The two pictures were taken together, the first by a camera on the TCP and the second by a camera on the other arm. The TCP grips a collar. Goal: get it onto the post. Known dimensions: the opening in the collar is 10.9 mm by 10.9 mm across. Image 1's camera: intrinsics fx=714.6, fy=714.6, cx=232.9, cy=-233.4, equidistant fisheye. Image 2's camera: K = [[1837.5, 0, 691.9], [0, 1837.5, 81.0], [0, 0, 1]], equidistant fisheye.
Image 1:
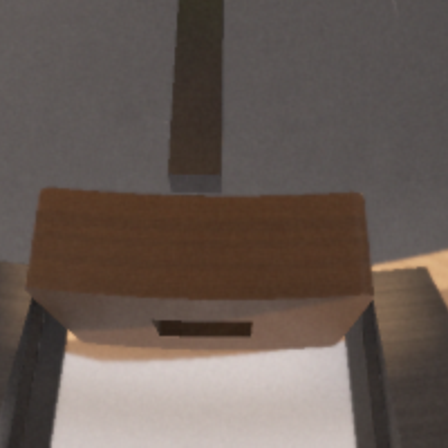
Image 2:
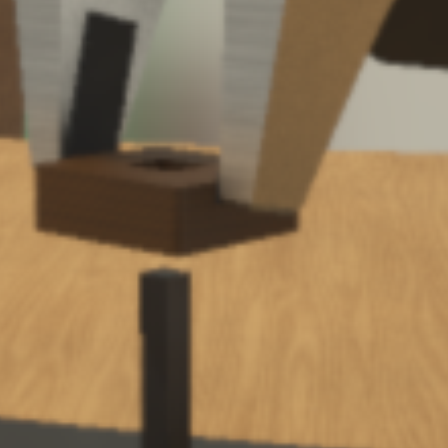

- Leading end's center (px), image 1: (205, 241)
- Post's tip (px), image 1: (195, 184)
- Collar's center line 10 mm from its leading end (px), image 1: (203, 317)
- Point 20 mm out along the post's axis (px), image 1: (191, 335)
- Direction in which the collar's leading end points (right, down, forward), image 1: [0.00, -0.57, 0.82]
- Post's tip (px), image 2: (165, 271)
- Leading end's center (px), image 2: (167, 231)
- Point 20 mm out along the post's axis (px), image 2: (166, 158)
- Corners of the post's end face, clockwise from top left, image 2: (139, 272), (163, 266), (190, 271), (167, 277)
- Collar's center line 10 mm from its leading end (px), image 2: (167, 173)
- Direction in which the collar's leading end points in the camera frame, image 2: [-0.05, 0.99, 0.09]
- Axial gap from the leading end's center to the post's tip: 8 mm
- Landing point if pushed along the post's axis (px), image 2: (166, 274)
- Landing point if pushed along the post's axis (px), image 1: (206, 187)

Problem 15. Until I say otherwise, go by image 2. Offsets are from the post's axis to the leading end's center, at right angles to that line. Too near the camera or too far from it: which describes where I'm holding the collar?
Too near the camera.

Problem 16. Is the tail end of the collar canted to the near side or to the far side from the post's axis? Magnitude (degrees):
0.0 degrees

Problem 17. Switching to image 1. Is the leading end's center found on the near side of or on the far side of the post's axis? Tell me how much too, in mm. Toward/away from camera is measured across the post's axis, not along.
1 mm to the far side
